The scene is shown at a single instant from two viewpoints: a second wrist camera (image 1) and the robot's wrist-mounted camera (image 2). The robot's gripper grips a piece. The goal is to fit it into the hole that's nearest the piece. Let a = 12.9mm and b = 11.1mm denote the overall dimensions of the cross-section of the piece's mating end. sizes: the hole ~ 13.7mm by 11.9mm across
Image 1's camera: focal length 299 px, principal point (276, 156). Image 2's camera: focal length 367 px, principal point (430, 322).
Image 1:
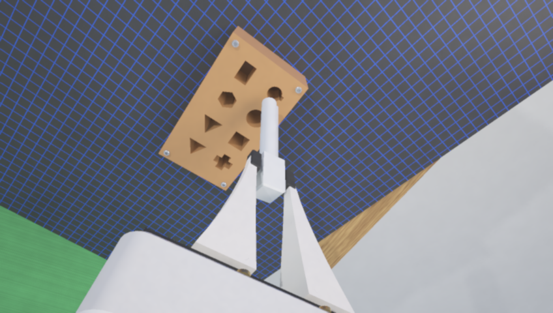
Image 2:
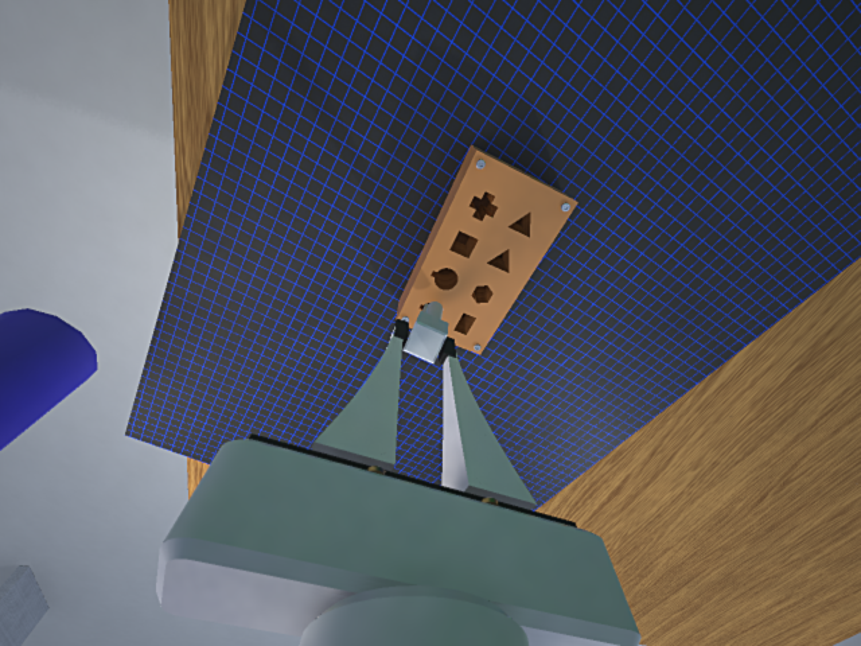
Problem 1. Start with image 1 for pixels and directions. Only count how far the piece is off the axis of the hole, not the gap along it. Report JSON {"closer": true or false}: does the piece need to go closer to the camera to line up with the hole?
{"closer": true}
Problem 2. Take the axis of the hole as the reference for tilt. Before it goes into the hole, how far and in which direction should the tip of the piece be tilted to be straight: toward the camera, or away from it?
19° away from the camera
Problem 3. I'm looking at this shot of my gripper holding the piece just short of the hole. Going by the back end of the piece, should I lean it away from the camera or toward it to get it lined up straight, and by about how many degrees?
Toward the camera, 19°
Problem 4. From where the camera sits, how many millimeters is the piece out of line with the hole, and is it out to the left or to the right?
4 mm, to the left
